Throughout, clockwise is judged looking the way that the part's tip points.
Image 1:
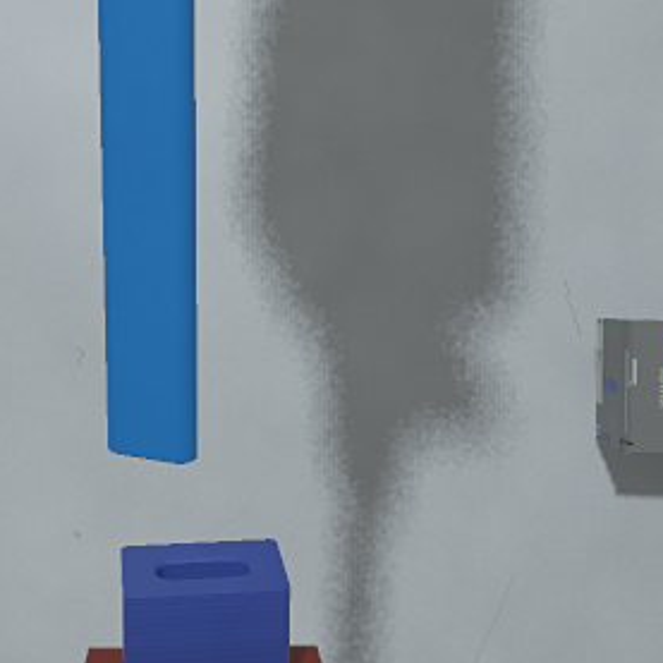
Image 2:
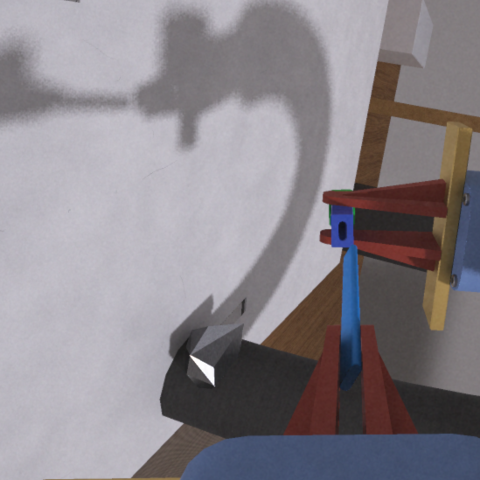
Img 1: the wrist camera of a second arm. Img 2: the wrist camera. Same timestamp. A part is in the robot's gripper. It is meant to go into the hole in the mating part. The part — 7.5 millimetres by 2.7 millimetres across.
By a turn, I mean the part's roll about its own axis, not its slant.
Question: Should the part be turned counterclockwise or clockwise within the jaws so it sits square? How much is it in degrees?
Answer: Counterclockwise, 29°
